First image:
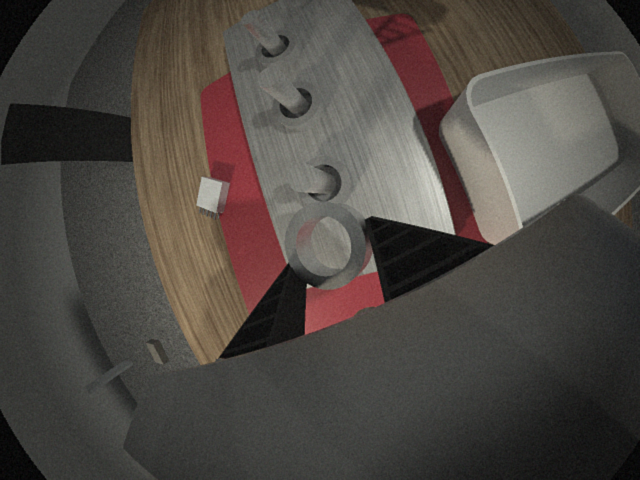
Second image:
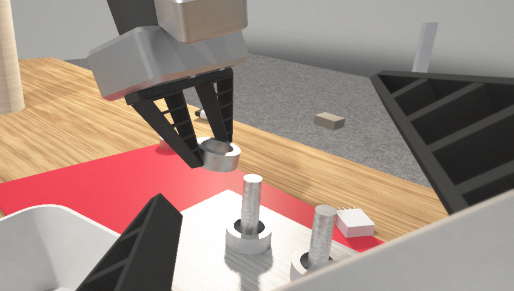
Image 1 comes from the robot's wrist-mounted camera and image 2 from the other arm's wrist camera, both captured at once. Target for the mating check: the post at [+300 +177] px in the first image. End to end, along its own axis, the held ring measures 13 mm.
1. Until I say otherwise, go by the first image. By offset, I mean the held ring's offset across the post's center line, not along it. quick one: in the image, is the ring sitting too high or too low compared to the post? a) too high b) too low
b

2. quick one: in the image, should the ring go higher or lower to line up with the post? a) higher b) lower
a

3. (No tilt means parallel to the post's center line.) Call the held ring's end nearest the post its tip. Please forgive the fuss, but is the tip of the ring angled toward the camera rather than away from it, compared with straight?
Yes

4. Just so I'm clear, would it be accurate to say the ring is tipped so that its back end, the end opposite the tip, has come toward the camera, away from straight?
No

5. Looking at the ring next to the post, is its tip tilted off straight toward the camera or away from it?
Its tip is tilted off toward the camera.

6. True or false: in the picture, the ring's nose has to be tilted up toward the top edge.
True

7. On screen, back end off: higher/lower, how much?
Higher, 4.7°

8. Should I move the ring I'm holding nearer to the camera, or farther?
I should move it farther.

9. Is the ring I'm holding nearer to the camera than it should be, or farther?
It's nearer than it should be.
